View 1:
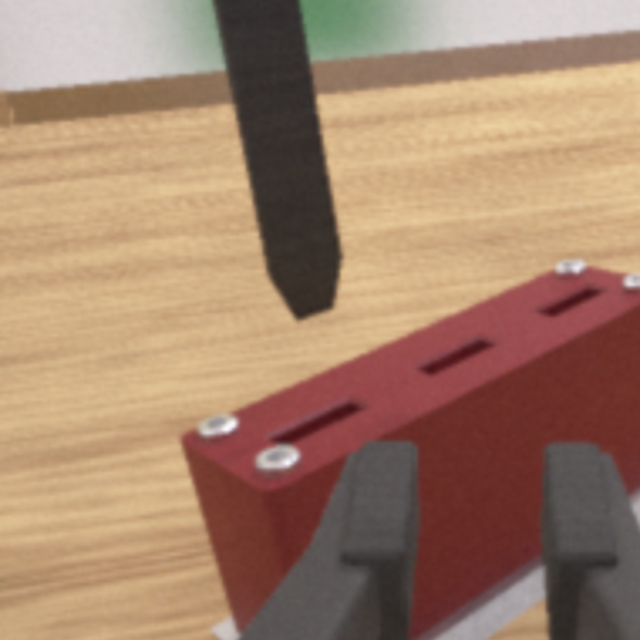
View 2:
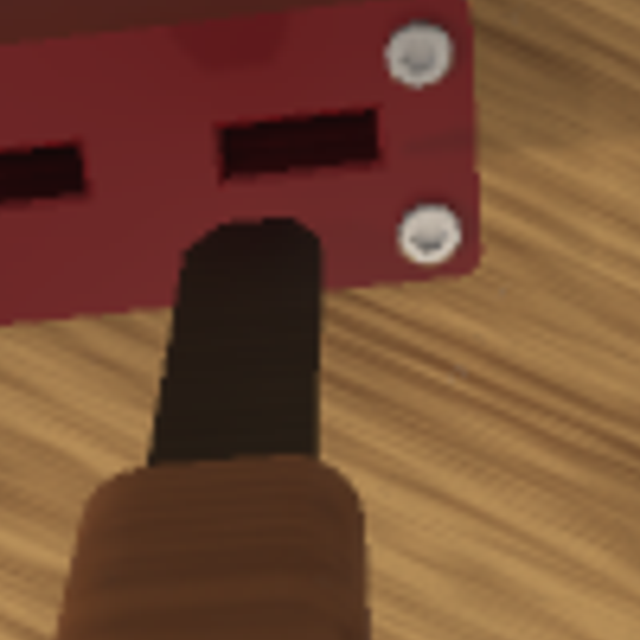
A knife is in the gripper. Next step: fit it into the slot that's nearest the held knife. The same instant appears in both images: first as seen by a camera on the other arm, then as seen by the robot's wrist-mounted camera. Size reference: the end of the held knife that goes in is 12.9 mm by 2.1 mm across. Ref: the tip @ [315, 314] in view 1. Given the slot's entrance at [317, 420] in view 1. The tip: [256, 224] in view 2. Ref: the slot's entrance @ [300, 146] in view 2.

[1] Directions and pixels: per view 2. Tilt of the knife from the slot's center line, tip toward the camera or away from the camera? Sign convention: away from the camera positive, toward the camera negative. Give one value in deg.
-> -1

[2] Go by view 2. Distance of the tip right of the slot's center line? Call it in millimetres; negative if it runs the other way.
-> -4.7

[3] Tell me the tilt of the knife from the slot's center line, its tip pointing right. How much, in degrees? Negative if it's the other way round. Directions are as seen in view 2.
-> 2

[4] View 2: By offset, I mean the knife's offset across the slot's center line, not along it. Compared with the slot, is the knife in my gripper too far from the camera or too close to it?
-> It's too far from the camera.

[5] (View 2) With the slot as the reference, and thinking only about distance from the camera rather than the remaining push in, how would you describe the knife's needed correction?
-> Closer to the camera

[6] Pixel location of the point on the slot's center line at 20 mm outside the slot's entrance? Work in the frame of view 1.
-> [292, 306]

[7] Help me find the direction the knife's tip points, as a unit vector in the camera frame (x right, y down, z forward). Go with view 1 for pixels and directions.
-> [0.11, 0.91, 0.41]

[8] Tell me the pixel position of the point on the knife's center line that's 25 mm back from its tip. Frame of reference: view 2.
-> [246, 326]

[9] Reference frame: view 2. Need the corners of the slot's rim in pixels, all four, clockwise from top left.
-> [219, 129], [376, 111], [380, 162], [224, 180]

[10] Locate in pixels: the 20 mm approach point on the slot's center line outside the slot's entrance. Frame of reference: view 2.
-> [304, 210]

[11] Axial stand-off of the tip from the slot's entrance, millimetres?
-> 16.6 mm

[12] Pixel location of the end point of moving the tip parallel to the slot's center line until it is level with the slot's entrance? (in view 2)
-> [255, 171]

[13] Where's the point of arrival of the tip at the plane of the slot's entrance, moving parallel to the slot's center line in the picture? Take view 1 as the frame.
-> [334, 405]
